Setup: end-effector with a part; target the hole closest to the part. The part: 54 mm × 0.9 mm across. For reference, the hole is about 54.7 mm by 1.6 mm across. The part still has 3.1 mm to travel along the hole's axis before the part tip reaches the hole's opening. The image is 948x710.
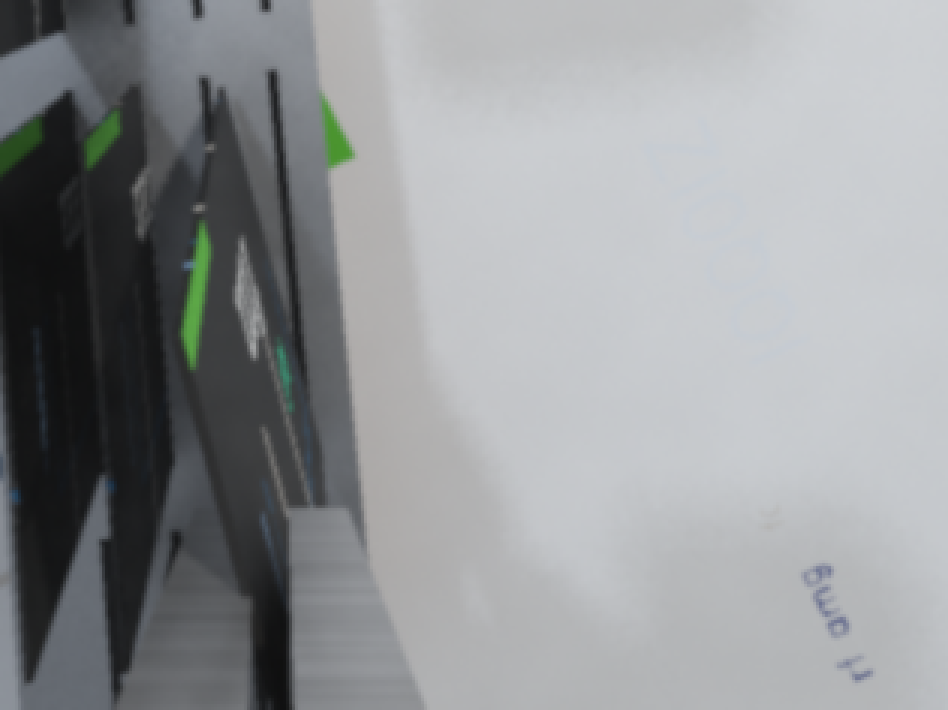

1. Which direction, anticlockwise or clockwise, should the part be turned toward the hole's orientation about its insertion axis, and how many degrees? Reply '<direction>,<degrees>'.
clockwise,9
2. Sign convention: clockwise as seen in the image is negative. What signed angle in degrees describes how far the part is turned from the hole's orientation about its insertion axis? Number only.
9
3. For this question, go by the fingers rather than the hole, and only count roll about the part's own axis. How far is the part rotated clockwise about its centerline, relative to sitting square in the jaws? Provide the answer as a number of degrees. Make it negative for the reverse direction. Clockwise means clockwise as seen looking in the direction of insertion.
-15
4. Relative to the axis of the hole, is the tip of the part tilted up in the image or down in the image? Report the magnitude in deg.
6 degrees up
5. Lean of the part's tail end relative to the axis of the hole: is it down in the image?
Yes
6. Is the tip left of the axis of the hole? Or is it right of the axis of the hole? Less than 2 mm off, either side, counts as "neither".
Left
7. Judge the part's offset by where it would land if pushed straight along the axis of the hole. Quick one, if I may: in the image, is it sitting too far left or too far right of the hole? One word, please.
left
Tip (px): (270, 268)
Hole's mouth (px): (290, 259)
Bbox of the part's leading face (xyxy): [220, 94, 319, 441]
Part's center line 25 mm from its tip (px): (269, 341)
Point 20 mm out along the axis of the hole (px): (291, 298)
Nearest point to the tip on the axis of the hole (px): (290, 264)
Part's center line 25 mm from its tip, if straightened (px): (268, 320)
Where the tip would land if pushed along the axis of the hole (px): (270, 262)
